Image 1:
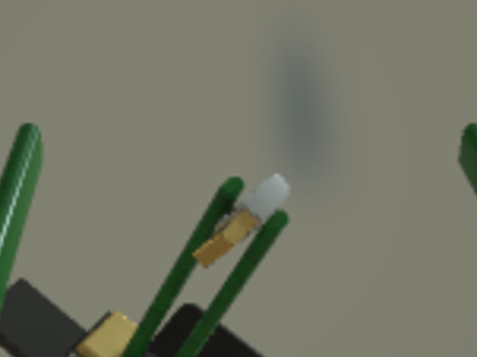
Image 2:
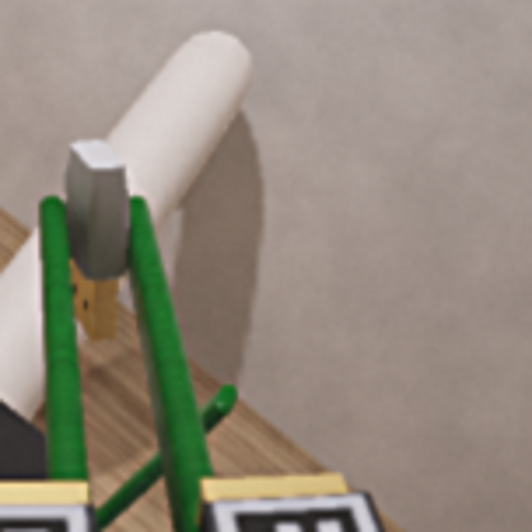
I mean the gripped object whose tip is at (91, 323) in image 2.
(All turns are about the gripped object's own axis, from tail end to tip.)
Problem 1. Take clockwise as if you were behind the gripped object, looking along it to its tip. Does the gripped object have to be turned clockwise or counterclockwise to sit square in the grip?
Clockwise
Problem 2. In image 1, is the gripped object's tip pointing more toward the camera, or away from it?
Toward
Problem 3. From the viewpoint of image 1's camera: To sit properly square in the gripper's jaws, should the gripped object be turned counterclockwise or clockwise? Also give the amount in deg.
Counterclockwise, 16°
